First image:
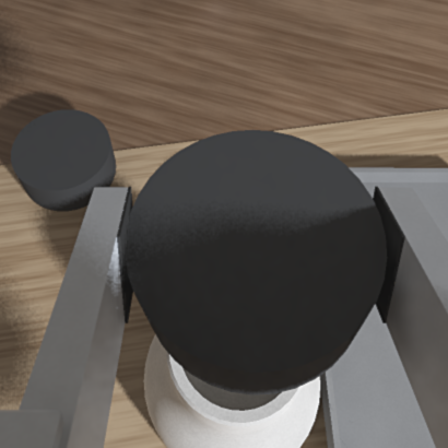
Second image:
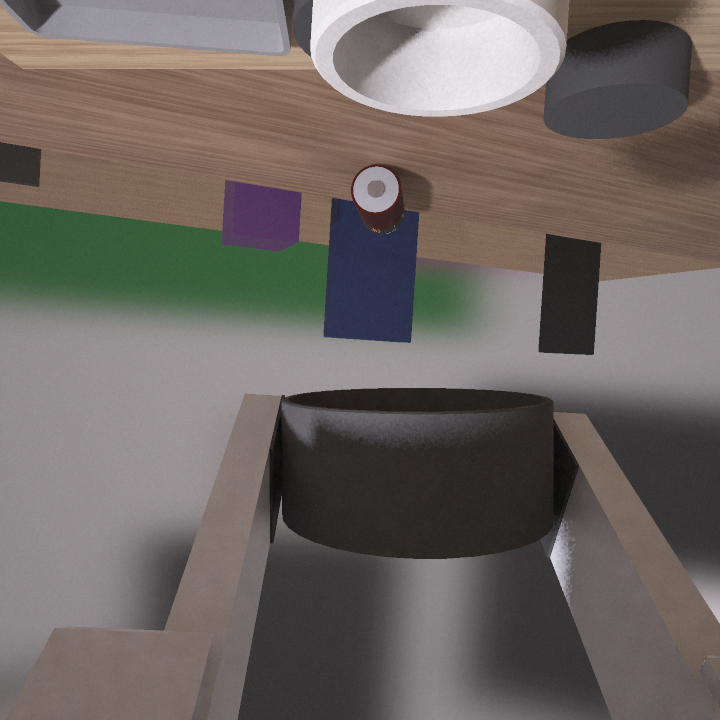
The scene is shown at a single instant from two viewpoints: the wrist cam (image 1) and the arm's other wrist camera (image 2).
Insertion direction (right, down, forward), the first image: [0.00, 0.58, 0.82]
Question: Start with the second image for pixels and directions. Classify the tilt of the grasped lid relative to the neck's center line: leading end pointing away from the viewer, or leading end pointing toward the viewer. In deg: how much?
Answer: 0°
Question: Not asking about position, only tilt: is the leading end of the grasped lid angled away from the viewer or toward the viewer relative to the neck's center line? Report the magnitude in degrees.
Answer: 0°
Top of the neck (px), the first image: x=238, y=345
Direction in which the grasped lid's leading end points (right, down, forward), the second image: [-0.01, -1.00, -0.01]
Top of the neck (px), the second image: x=434, y=67
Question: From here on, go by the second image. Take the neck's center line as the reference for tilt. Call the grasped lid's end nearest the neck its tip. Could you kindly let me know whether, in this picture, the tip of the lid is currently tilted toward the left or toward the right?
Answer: The tip is tilted toward the left.
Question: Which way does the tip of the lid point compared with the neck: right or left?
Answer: Left
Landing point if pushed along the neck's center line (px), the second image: x=435, y=66
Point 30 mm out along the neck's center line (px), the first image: x=243, y=318
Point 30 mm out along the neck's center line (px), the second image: x=424, y=221
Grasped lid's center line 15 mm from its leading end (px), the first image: x=252, y=248
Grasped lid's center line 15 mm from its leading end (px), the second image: x=414, y=473
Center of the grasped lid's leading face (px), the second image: x=414, y=397
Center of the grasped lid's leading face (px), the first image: x=252, y=274
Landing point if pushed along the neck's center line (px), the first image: x=237, y=345
